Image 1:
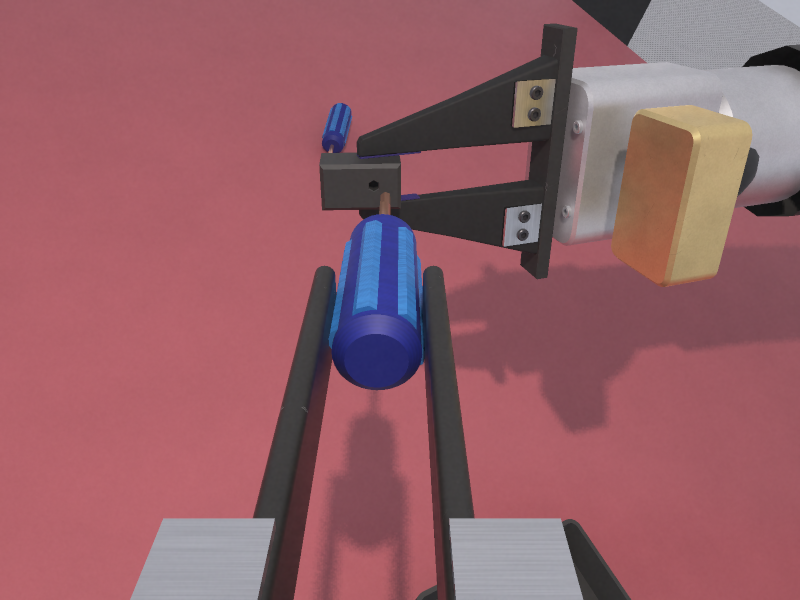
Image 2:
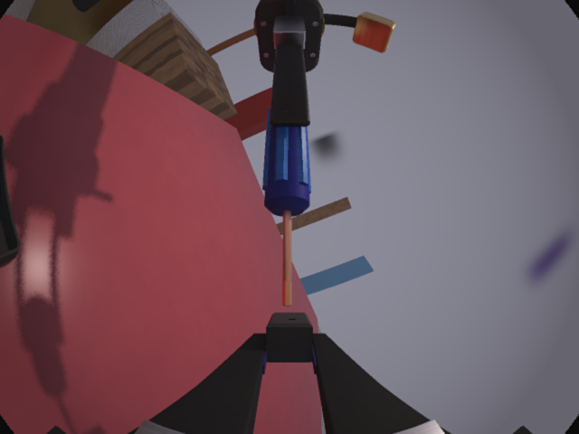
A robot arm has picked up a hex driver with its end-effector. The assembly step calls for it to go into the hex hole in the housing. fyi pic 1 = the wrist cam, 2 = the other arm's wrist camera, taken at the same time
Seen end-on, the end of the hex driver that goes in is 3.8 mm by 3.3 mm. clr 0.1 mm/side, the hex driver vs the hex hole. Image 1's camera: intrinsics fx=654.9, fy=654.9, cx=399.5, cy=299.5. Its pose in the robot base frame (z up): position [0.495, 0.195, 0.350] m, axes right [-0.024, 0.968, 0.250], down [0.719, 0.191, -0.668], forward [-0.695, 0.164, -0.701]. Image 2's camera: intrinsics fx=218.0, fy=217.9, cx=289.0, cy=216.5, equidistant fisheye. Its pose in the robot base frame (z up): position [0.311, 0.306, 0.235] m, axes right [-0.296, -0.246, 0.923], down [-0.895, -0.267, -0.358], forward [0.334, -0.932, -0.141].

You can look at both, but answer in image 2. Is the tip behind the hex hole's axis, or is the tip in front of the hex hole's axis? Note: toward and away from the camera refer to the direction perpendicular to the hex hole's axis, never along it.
In front
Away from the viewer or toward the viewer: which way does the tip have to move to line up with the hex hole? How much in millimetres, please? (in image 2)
Away, 4.0 mm
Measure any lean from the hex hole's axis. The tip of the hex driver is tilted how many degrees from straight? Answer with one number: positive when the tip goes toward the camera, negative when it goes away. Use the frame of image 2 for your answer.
+3°
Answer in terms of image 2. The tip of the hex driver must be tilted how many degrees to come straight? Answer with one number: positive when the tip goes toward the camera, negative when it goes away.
-3°
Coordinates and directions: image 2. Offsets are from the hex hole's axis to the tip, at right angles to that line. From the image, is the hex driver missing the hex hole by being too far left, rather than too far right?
Yes
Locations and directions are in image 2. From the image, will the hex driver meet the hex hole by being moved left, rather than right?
No
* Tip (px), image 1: x=385, y=196
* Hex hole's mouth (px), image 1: x=373, y=186
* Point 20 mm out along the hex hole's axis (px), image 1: x=375, y=205
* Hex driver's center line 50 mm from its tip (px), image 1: x=382, y=256
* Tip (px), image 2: x=287, y=305
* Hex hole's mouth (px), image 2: x=291, y=319
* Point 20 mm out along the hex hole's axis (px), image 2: x=291, y=272
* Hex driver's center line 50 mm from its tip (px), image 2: x=287, y=189
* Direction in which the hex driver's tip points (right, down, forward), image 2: [0.00, 0.95, -0.33]
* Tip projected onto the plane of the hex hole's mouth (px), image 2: x=287, y=321
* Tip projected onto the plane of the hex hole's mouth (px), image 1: x=385, y=190
